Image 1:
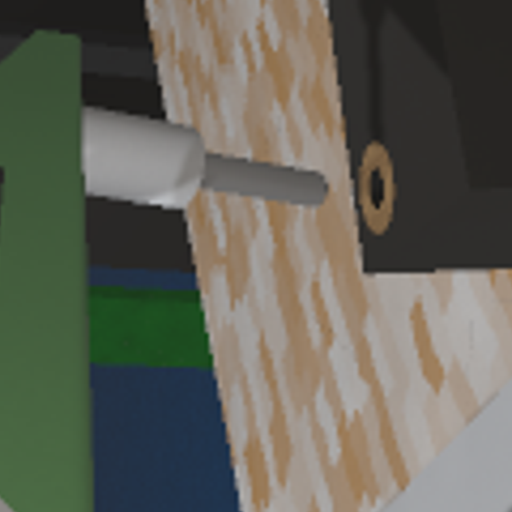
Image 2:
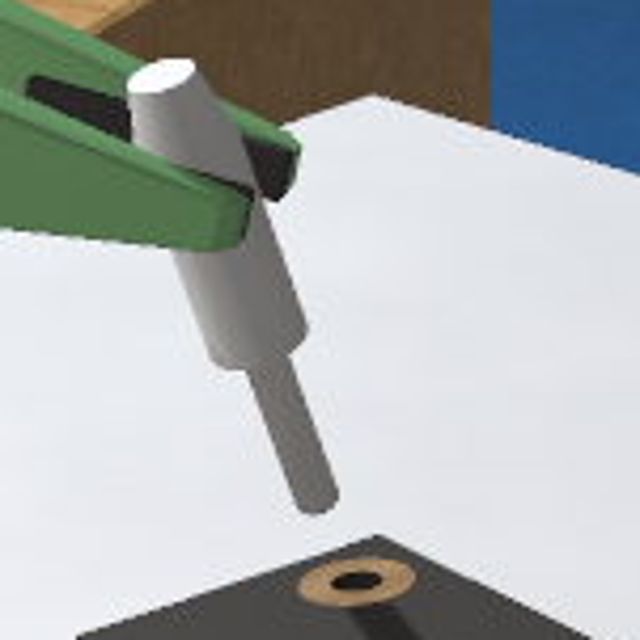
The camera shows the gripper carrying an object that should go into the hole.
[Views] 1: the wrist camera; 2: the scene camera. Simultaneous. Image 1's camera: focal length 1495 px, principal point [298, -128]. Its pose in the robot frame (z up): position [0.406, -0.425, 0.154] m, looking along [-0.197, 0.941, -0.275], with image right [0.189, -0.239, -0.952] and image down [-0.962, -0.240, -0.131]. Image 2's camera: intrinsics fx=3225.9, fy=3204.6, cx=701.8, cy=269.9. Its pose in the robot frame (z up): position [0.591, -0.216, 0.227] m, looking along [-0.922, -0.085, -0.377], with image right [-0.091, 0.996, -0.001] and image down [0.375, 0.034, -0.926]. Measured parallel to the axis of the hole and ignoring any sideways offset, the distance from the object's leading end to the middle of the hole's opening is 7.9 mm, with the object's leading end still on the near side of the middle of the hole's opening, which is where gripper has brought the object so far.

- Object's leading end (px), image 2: [320, 506]
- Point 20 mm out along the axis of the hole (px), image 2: [336, 374]
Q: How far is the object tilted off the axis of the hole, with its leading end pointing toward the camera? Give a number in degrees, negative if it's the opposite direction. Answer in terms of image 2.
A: -12
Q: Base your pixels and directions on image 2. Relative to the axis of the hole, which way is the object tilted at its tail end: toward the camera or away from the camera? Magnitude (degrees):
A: Toward, 12°
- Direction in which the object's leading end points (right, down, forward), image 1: [0.83, 0.25, 0.50]
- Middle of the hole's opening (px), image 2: [356, 582]
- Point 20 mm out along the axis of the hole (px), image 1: [212, 190]
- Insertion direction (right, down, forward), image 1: [0.95, 0.05, 0.32]
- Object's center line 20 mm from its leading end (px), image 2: [252, 322]
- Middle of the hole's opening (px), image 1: [376, 187]
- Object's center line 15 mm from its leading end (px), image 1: [207, 170]
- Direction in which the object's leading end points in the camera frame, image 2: [0.23, 0.83, 0.51]
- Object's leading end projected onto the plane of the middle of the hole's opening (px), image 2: [328, 586]
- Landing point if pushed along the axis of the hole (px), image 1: [385, 189]
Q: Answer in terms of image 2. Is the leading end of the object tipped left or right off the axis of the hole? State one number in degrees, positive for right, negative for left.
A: 12
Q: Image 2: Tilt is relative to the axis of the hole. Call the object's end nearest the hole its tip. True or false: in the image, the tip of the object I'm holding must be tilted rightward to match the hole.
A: False
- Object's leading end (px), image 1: [321, 190]
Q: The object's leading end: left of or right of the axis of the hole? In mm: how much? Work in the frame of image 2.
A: Left, 3 mm
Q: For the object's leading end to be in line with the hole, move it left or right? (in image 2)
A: Right
